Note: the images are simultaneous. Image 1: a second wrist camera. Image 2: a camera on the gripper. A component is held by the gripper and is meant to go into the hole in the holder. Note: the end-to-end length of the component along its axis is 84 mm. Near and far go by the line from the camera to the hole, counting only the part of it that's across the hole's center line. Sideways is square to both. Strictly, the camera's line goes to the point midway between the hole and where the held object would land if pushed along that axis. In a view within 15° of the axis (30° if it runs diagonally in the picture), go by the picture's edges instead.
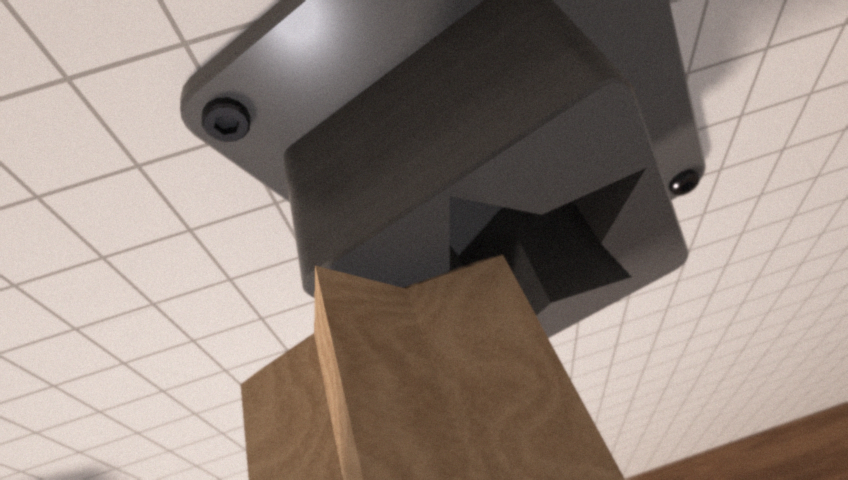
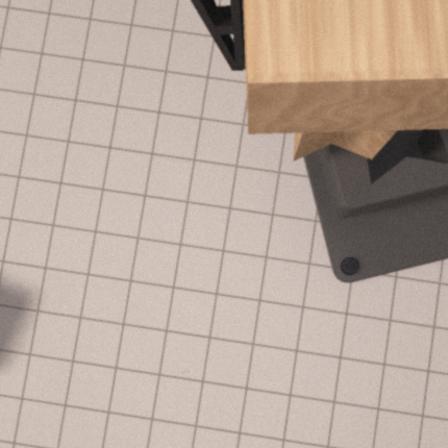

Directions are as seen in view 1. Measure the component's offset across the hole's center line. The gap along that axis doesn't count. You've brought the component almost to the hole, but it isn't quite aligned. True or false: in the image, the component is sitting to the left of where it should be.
True

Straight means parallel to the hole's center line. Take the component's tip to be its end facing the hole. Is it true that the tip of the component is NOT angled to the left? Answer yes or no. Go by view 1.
no

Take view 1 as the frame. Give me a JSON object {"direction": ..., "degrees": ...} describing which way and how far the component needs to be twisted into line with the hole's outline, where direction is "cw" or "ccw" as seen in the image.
{"direction": "ccw", "degrees": 12}
